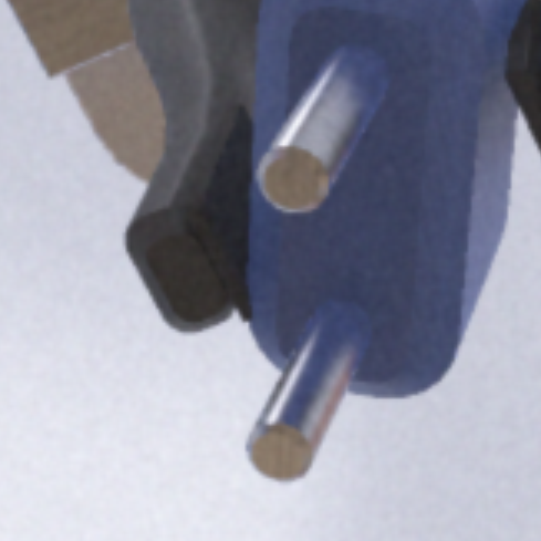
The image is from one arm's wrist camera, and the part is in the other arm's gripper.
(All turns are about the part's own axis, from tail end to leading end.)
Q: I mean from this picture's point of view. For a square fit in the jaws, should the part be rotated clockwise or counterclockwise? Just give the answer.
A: Counterclockwise
